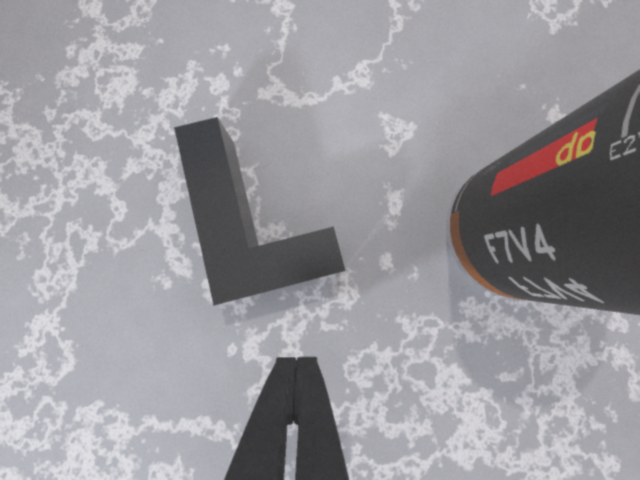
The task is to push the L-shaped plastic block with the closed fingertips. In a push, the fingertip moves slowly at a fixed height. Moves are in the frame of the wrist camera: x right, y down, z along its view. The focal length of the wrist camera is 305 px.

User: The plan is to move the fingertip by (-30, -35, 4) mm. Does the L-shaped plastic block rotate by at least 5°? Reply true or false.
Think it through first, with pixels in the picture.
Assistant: The push goes from (296, 361) to (233, 282).
In the picture, it goes mostly up.
The center of mass is at (248, 228). Projected to the push's height, it's at (244, 226).
The push's line passes left of the center of mass.
Pushing up, left of the center of mass, turns it clockwise.
Answer: true

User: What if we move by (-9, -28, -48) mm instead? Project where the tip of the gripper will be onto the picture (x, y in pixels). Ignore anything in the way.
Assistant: (254, 330)
